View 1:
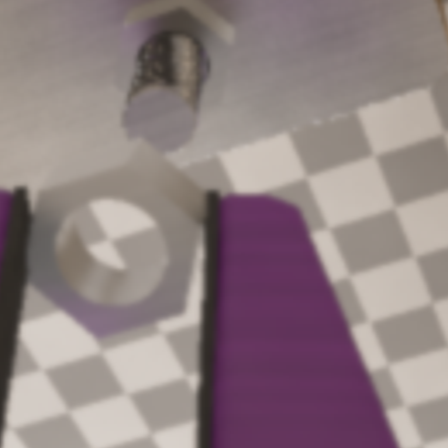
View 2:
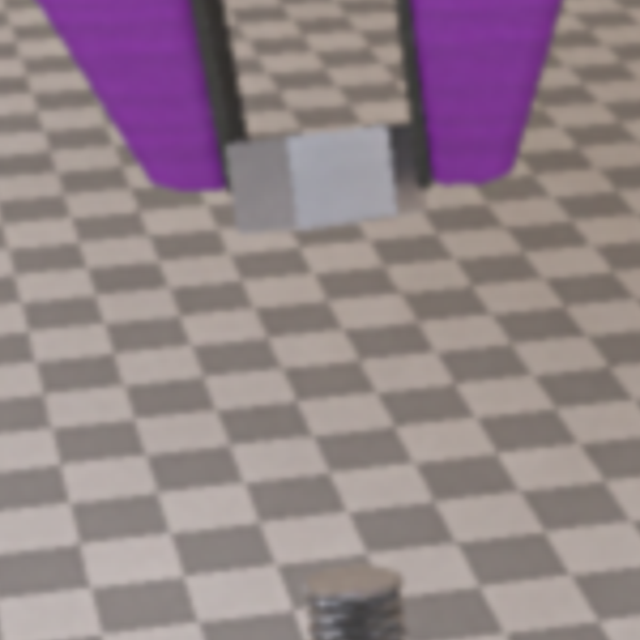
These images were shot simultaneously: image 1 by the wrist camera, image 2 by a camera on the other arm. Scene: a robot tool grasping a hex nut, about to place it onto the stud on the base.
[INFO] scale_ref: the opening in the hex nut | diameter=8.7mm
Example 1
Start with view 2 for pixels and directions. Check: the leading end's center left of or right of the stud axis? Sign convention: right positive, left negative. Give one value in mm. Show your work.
Leading end at (333, 223), stud at (352, 578)
Gap along the axis ≈ 27.3 mm
Pushed straight on, it lands at (358, 569)
Its miss has a component of 5.8 px right
Scale that way ≈ 12.76 px/mm
Offset = 5.8 / 12.76 = 0.5 mm
So: 0.5

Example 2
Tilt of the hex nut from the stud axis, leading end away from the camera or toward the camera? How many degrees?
Toward, 6 degrees

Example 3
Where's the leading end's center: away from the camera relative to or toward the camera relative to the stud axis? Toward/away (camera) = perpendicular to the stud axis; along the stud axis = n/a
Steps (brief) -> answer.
View 2: leading end at (333, 223), stud at (352, 578)
View 1: leading end at (127, 220), stud at (159, 122)
Let g be the gap along the axis, d the offset away from view 2's camera, and s the offset to the right in view 2
s ≈ 0.5 mm
In view 2 it looks 27.0 mm out along the axis: 0.96 g + 0.28 d = 27.0
In view 1 it looks 8.4 mm out along the axis: 0.39 g - 0.84 d - 0.37 s = 8.4
Solving: g = 27.4 mm, d = 2.5 mm
So: Away

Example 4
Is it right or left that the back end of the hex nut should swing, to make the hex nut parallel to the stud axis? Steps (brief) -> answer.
Leading end at (333, 223)
10 mm back along its center line: (316, 90)
If it were straight, that would be at (323, 90)
The difference has a component of 7.0 px left
At about 13.34 px/mm, that's 7.0 / 13.34 = 0.5 mm
Its back end leans asin(0.5 / 10) = 3° that way, so its leading end points right
So: Right

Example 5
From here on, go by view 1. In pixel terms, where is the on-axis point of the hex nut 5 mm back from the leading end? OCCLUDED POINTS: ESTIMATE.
(115, 244)

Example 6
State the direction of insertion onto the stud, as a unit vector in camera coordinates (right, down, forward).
[0.05, -0.32, 0.95]

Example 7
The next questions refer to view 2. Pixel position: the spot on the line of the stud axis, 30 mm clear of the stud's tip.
(325, 192)

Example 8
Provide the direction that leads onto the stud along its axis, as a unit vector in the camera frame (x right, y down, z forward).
[0.06, 0.96, 0.27]

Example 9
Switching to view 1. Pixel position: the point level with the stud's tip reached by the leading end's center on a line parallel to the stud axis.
(158, 98)
